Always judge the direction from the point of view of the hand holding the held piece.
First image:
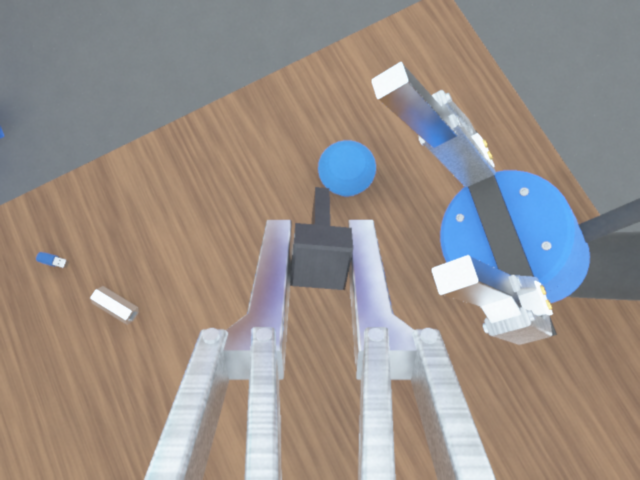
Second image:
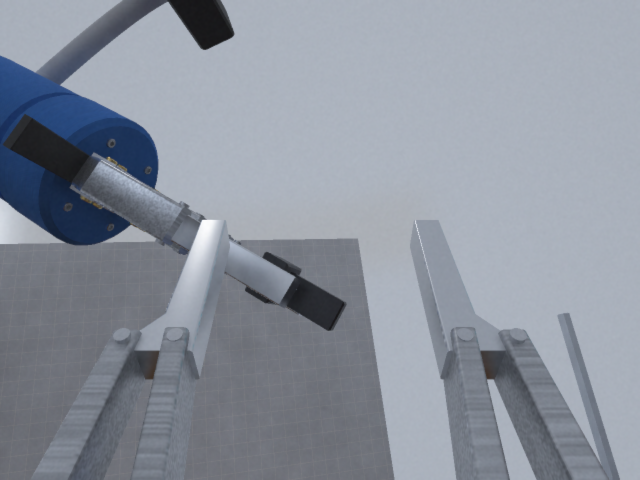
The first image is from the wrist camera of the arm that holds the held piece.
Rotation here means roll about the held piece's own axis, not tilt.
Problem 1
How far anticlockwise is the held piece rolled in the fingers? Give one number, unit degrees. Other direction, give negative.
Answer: -6
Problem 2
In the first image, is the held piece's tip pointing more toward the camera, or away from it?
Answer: Away
